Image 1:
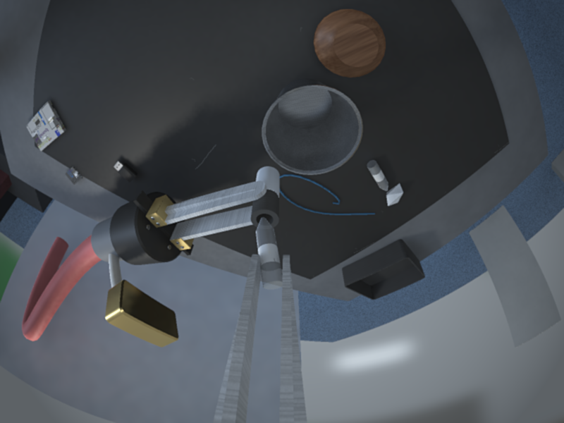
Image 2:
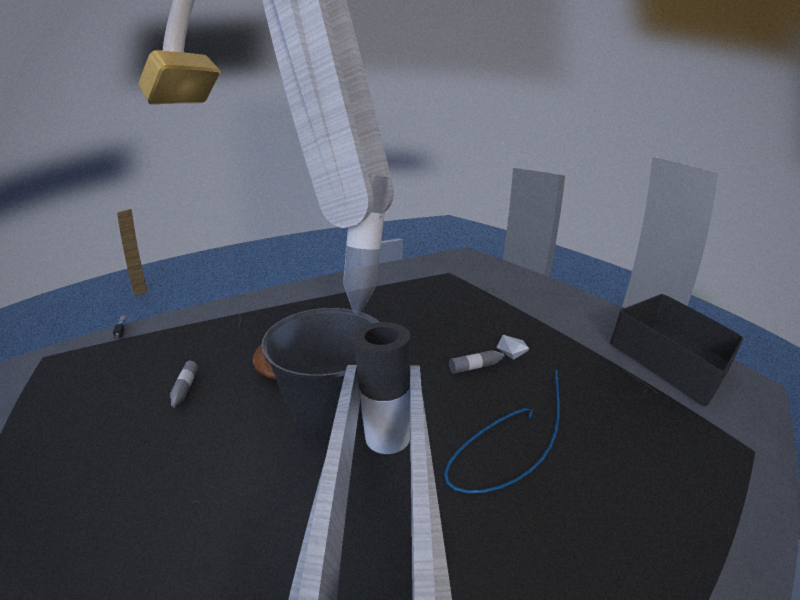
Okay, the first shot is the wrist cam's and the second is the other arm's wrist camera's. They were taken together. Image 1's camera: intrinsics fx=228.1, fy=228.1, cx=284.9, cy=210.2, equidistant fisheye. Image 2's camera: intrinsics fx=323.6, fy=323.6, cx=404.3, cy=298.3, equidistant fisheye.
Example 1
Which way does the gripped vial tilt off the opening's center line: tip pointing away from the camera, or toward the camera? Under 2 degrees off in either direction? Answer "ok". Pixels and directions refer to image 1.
toward
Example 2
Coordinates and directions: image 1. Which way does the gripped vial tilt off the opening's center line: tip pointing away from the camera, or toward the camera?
toward
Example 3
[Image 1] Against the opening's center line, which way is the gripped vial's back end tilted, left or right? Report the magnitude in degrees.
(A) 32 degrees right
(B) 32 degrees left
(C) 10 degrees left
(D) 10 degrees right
D
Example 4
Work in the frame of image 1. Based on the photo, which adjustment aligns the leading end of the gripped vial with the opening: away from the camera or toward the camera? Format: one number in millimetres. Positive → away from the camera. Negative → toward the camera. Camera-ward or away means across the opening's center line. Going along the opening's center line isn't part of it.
9
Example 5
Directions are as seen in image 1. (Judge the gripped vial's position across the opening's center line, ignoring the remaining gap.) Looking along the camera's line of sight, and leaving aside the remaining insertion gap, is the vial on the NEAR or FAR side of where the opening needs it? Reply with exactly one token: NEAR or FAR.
NEAR
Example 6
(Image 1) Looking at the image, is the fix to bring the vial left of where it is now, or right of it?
The fix is to bring it right.
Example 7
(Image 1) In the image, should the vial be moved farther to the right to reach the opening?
Yes
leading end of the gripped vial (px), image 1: (263,218)
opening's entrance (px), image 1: (264,219)
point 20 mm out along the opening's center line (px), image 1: (263,241)
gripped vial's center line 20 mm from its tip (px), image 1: (266,242)
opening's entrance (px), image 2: (381,335)
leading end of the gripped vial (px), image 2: (357,312)
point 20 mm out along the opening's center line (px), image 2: (379,285)
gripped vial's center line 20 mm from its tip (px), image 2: (362,259)
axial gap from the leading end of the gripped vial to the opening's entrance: 8 mm
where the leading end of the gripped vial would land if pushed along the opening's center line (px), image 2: (358,331)
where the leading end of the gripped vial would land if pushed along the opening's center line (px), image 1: (263,210)
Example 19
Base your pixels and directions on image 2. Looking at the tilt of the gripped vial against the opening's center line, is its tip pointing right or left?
left
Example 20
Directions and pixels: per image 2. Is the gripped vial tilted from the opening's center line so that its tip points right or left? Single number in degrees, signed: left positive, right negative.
9
